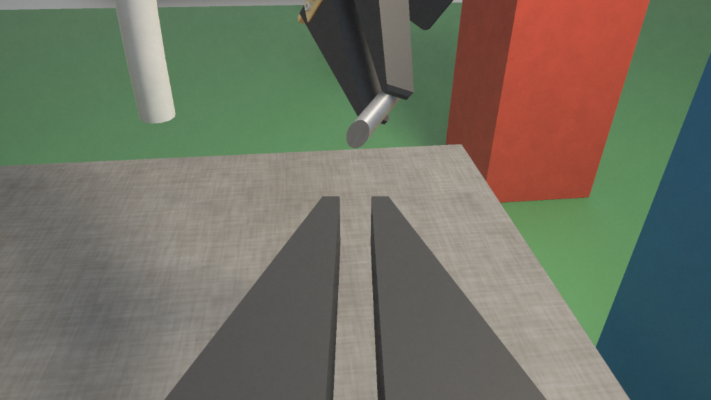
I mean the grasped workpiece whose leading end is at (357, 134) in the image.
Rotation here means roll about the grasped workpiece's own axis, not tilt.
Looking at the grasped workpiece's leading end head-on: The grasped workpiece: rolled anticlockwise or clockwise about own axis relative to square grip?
anticlockwise

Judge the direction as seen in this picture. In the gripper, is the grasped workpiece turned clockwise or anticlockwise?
anticlockwise

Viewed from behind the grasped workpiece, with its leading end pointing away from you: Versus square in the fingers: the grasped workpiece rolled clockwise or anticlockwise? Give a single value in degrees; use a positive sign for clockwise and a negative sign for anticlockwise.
9

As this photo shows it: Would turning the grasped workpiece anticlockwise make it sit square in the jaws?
no
